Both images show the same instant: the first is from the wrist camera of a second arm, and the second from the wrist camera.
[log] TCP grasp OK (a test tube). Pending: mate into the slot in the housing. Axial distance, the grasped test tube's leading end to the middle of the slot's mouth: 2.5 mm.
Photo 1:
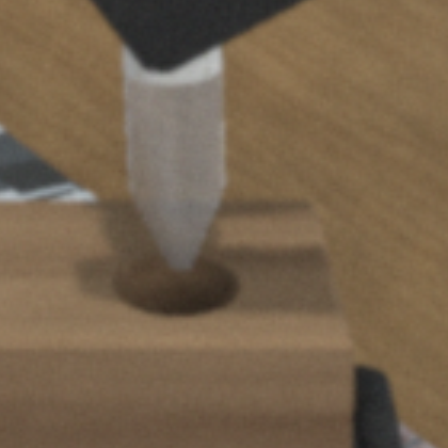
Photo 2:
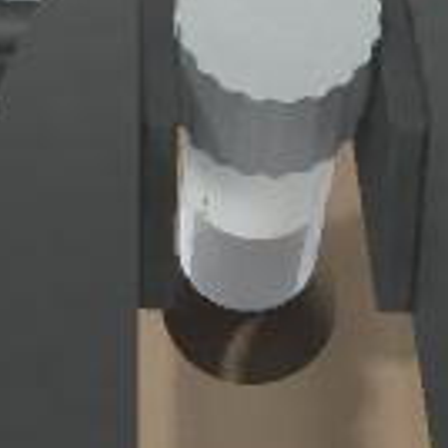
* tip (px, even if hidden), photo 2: (241, 294)
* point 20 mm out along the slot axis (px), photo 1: (177, 98)
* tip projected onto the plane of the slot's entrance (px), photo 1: (180, 287)
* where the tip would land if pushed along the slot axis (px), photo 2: (240, 306)
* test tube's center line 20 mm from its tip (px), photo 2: (256, 177)
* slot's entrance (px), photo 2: (249, 300)
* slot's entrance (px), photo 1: (176, 284)
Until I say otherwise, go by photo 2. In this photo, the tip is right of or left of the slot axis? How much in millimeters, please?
left, 0.6 mm
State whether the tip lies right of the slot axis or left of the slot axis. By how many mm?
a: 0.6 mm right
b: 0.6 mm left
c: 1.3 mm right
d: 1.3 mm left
b
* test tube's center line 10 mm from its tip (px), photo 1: (176, 171)
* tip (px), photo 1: (180, 264)
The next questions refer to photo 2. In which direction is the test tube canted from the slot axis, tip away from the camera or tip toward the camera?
toward
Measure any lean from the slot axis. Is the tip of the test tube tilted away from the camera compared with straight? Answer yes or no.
no
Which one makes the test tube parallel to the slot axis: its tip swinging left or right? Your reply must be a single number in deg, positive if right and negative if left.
0
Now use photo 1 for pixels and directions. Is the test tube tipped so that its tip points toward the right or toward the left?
Its tip points toward the right.
